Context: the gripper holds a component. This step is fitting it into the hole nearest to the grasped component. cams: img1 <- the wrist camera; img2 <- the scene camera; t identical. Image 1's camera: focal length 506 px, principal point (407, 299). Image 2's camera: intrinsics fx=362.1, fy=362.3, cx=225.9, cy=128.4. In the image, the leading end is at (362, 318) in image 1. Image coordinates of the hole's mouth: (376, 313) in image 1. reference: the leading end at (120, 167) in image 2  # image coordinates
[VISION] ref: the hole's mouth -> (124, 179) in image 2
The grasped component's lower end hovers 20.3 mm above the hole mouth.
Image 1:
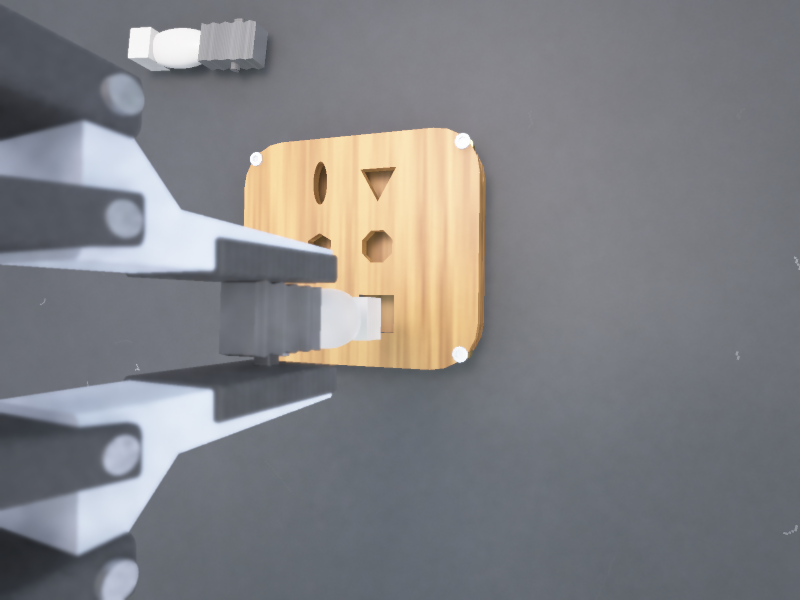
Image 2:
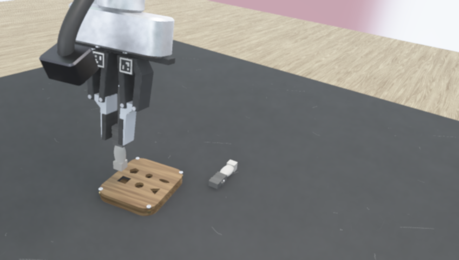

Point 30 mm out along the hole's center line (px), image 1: (336, 315)
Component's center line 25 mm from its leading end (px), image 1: (322, 318)
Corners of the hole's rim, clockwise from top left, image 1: (358, 294), (394, 295), (393, 333), (358, 332)
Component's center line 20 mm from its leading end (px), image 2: (120, 154)
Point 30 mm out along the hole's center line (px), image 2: (122, 160)
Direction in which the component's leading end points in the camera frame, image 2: [-0.11, 0.87, 0.47]
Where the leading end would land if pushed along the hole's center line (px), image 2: (121, 181)
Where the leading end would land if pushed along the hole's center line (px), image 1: (386, 317)

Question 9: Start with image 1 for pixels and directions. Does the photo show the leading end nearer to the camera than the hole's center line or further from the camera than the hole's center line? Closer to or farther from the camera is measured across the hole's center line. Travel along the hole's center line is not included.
Nearer

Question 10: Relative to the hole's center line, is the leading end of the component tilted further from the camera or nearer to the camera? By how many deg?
1 deg nearer

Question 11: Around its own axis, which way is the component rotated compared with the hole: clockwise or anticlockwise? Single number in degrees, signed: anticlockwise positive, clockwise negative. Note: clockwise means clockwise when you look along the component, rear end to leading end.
0

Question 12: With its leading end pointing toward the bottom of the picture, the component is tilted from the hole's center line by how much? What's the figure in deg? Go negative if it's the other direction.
+1

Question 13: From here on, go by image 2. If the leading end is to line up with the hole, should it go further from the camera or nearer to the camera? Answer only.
Further

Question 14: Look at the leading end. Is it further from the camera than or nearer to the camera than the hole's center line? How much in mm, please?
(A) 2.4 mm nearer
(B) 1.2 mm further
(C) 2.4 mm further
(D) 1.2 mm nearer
A
